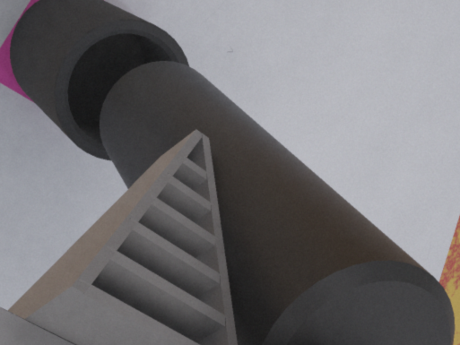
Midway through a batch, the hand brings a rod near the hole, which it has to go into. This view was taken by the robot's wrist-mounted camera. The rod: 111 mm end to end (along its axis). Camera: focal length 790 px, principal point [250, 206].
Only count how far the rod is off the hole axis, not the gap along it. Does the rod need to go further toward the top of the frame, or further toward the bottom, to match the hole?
Further toward the top

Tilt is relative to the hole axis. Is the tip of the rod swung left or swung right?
It's swung right.
